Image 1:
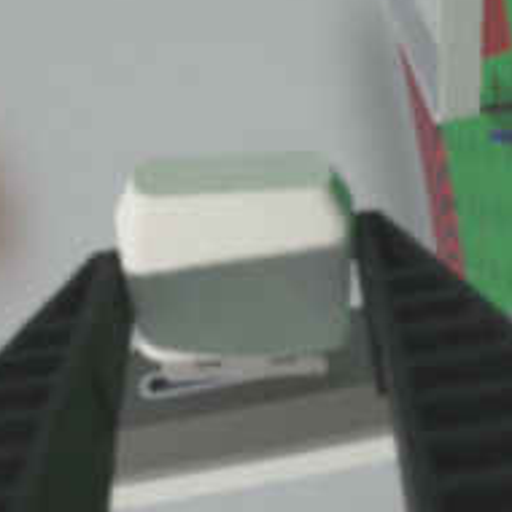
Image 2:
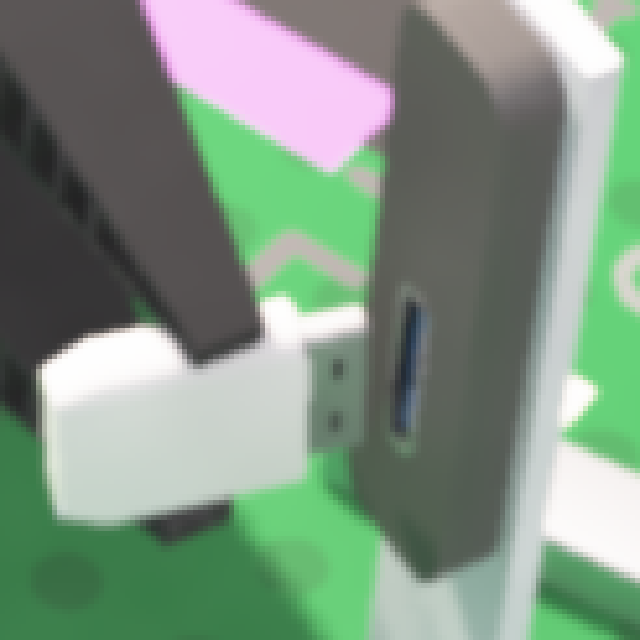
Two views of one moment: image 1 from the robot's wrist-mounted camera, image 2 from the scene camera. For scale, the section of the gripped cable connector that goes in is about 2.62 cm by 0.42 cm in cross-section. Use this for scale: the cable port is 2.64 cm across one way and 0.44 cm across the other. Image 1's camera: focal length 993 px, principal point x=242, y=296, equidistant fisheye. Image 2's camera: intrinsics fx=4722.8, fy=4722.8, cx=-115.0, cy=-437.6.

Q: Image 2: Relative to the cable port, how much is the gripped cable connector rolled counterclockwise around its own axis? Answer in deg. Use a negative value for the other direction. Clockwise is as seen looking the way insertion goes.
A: -5

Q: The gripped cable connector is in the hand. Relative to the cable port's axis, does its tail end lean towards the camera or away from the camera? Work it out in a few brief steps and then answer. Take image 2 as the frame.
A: If it were straight, the gripped cable connector would be seen about 66° from end-on
It's seen about 80° from end-on
Its tail end leans 80 - 66 = 14° away from the camera, so its tip points towards the camera
Answer: away

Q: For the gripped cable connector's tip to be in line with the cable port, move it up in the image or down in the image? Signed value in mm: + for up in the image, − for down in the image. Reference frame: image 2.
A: -1.5

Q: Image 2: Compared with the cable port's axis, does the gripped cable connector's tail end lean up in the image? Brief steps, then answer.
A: Tip at x=362, y=375
30 mm back along its center line: x=131, y=426
If it were straight, that would be at x=156, y=458
The difference has a component of 38.9 px up in the image
At about 8.19 px/mm, that's 38.9 / 8.19 = 4.7 mm
Its tail end leans asin(4.7 / 30) = 9° that way, so its tip points down in the image
Answer: yes

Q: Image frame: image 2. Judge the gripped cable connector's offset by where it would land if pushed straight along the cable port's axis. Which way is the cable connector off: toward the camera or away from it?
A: Away from the camera, 5.7 mm.

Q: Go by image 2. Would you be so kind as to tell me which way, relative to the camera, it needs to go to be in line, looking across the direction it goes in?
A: Toward the camera
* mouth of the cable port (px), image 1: x=226, y=371
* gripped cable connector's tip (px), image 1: x=247, y=367
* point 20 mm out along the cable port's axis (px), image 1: x=201, y=269
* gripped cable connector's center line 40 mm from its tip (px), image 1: x=231, y=175
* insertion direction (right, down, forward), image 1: [0.18, 0.82, 0.54]
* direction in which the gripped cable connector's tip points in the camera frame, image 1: [0.05, 0.67, 0.74]
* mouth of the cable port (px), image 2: x=406, y=371
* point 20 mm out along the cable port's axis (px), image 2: x=269, y=426
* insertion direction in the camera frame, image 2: [0.89, -0.28, 0.37]
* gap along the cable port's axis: 3.3 mm
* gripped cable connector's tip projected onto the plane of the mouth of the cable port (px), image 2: x=385, y=366
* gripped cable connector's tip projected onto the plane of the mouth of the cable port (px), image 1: x=250, y=384

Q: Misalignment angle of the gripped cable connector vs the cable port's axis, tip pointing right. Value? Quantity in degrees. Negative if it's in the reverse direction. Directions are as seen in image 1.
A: -5

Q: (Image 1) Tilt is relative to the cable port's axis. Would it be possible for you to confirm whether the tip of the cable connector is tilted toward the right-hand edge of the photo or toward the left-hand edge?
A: It is tilted toward the left-hand edge.
